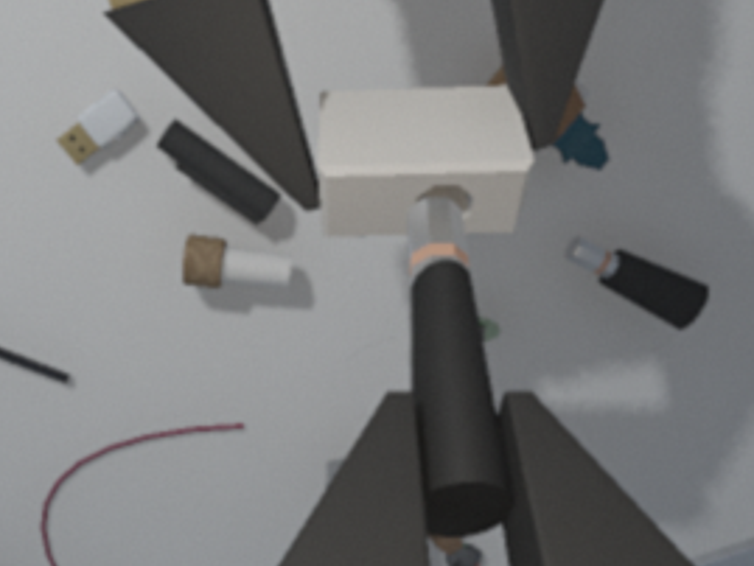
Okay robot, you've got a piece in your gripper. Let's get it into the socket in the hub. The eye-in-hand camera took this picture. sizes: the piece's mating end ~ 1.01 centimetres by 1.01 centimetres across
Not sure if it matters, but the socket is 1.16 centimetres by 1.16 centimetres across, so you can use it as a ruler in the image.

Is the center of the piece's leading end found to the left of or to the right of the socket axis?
Left
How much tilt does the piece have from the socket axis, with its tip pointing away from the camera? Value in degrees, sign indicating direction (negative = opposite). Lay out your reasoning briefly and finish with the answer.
If it were straight, the piece would be seen about 43° from end-on
It's seen about 46° from end-on
Its tail end leans 46 - 43 = 3° further from the camera, so its tip points nearer to the camera
Final answer: -3
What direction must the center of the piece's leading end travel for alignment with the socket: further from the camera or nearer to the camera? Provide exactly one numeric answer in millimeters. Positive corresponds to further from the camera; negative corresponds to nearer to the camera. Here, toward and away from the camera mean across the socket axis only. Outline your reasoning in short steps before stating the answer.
Tip at [434, 214], socket at [443, 206]
Gap along the axis ≈ 9.2 mm
Pushed straight in, it lands at [429, 184]
Its miss has a component of 24.5 px nearer to the camera
Scale that way ≈ 3.69 px/mm
Offset = 24.5 / 3.69 = 6.6 mm
Final answer: 6.6
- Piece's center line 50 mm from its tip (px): [455, 450]
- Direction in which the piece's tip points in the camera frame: [0.03, -0.80, 0.60]
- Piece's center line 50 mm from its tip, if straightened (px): [466, 439]
